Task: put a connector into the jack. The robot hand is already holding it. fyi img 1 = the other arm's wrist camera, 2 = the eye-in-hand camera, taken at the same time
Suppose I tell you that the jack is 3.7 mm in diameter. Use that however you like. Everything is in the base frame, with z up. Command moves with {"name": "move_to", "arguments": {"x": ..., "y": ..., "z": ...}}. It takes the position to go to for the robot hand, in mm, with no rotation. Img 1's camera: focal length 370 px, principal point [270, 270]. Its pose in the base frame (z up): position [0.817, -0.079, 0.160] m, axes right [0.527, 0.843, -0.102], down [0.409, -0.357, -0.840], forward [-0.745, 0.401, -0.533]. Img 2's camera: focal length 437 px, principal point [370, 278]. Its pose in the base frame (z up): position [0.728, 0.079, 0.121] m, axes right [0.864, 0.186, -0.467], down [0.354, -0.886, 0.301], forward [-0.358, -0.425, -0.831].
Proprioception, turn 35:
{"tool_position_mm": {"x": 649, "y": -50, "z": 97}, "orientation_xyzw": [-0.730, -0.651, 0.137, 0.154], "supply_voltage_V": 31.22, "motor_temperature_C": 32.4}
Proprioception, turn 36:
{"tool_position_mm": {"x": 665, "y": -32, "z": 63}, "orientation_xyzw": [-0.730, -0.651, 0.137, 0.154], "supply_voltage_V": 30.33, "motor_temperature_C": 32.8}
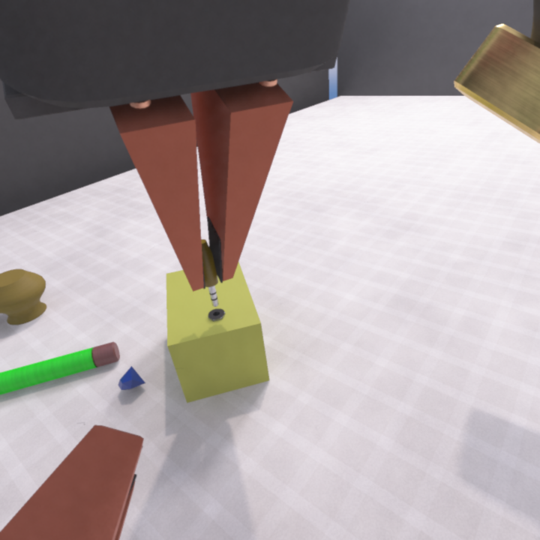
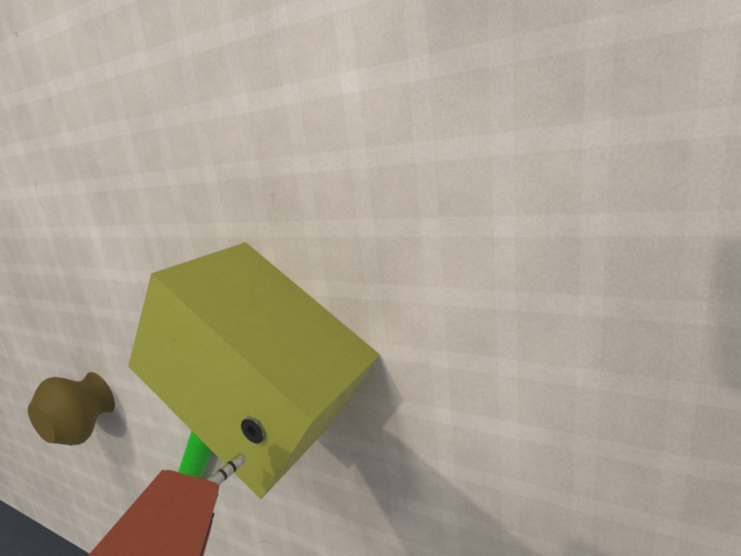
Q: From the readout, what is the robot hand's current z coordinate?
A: 63 mm
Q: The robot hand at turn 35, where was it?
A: {"x": 649, "y": -50, "z": 97}
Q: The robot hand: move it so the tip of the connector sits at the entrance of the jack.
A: {"name": "move_to", "arguments": {"x": 661, "y": -31, "z": 54}}
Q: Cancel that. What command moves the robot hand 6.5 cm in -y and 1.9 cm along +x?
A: {"name": "move_to", "arguments": {"x": 684, "y": -97, "z": 63}}
